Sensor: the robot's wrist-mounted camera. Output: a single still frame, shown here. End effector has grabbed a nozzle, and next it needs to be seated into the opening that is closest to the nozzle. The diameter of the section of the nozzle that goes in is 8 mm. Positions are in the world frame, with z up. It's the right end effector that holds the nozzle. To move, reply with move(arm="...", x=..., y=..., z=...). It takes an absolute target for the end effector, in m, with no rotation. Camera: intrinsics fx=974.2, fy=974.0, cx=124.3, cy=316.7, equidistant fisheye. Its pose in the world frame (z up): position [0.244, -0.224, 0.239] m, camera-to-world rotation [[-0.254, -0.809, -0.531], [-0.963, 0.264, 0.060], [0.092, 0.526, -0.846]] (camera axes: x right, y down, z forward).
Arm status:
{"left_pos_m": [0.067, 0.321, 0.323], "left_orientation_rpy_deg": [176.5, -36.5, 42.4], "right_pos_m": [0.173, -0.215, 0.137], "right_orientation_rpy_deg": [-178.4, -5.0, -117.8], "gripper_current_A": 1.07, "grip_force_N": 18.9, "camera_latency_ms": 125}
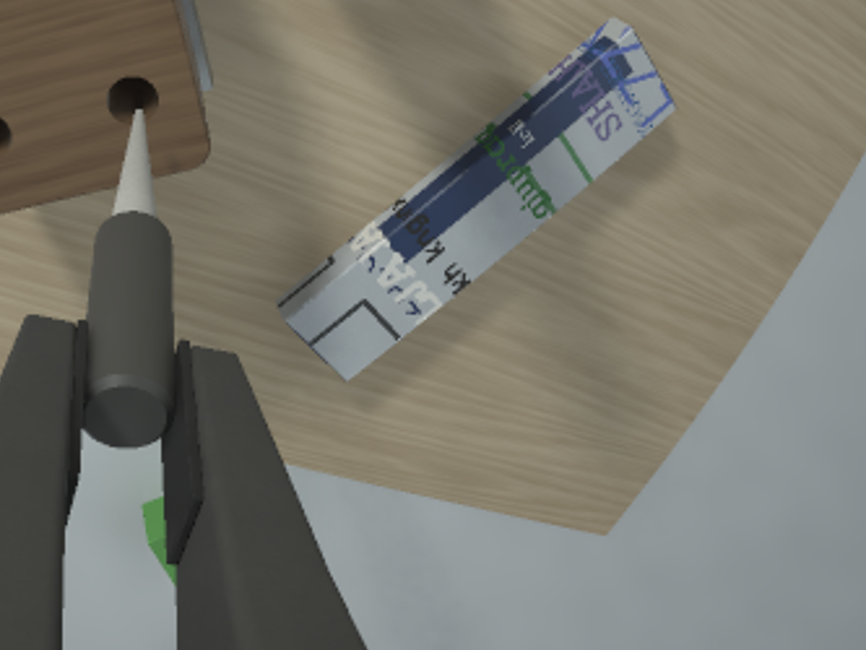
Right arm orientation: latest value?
[-178.4, -5.0, -117.8]
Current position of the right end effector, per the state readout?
[0.173, -0.215, 0.137]
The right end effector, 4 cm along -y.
move(arm="right", x=0.173, y=-0.255, z=0.137)
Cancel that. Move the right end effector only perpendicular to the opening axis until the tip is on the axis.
move(arm="right", x=0.173, y=-0.214, z=0.137)
